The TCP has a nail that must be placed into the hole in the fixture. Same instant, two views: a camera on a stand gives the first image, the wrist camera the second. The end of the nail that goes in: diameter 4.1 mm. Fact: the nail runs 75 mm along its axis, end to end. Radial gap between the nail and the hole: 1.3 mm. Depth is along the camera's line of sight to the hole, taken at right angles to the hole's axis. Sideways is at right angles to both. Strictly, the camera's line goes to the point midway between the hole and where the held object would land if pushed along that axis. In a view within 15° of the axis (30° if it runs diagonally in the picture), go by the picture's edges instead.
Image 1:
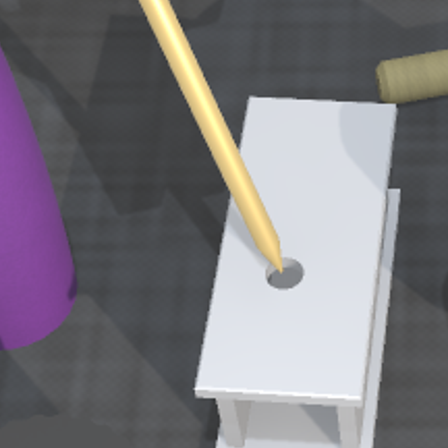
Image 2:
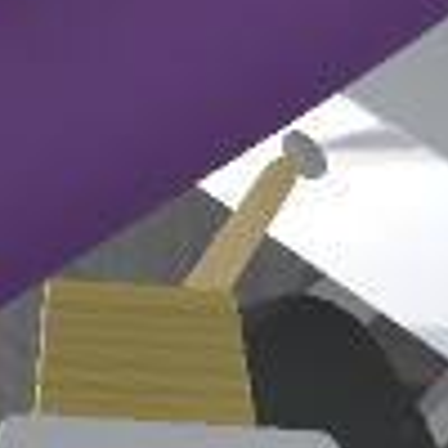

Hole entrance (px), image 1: [284, 273]
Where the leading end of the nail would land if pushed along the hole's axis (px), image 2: [299, 150]
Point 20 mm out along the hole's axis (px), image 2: [199, 241]

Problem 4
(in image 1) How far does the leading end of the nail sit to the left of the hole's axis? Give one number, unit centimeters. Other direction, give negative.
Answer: 0.05
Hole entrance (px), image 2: [303, 155]
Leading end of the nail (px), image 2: [292, 156]
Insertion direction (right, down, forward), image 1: [0.01, 0.56, 0.83]

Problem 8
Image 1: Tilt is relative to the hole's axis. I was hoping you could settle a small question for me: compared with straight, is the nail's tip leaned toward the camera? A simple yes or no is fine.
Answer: Yes

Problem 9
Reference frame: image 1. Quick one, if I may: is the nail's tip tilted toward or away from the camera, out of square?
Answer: Toward
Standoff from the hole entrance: 0.14 cm
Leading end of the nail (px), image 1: [281, 271]
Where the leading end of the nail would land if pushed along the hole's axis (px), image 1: [282, 276]
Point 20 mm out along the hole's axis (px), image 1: [273, 202]
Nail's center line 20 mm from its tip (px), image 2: [250, 221]
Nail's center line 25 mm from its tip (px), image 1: [224, 151]

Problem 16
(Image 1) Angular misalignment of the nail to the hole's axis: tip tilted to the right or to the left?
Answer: Right
